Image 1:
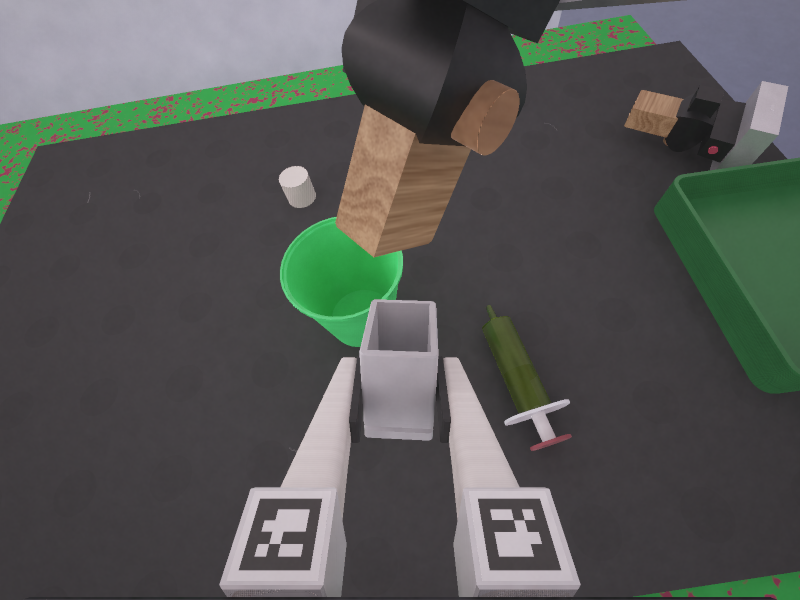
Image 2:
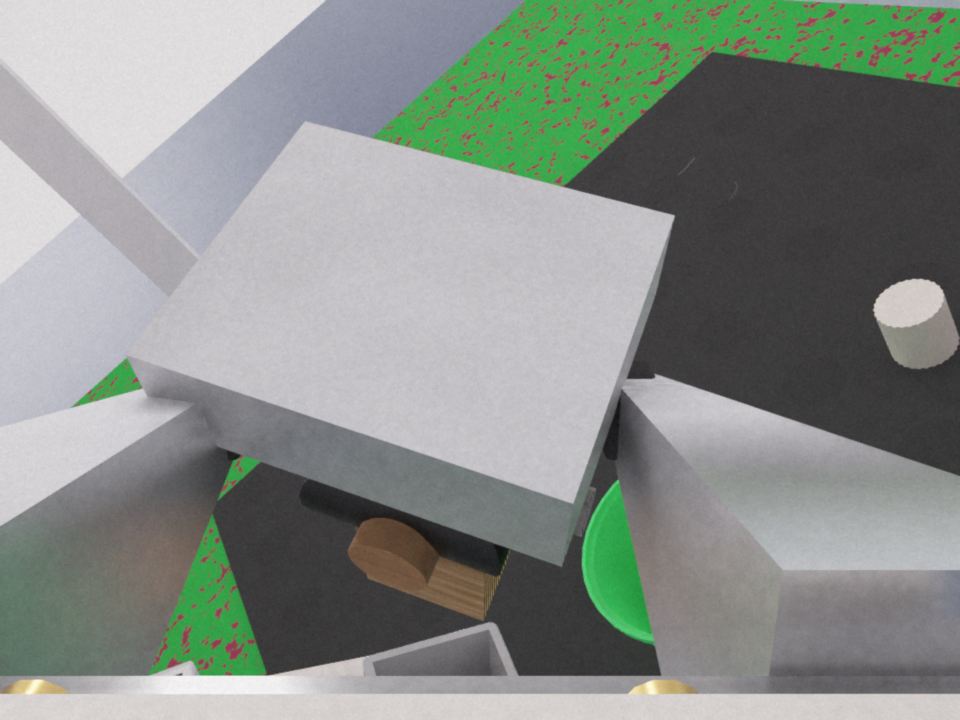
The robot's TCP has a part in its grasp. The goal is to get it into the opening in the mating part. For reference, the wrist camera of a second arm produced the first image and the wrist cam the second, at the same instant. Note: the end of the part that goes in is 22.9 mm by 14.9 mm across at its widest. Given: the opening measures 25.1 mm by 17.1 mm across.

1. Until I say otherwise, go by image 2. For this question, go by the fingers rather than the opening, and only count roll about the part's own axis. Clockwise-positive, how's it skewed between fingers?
+21°
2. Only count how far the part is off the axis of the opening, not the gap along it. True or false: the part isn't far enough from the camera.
False
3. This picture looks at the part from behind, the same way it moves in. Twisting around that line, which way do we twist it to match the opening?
Counterclockwise.
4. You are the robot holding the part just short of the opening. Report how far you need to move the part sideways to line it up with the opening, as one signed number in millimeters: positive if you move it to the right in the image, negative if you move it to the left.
-1 mm
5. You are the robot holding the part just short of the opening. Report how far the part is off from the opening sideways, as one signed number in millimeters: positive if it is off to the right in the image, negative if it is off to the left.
+1 mm
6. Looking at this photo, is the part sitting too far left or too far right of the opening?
It's sitting too far right.
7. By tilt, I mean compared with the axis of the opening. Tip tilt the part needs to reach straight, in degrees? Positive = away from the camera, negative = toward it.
-19°
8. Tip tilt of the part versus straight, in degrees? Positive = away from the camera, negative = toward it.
+19°
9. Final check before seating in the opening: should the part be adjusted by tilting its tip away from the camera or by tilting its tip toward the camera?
It should be adjusted by tilting its tip 19° toward the camera.
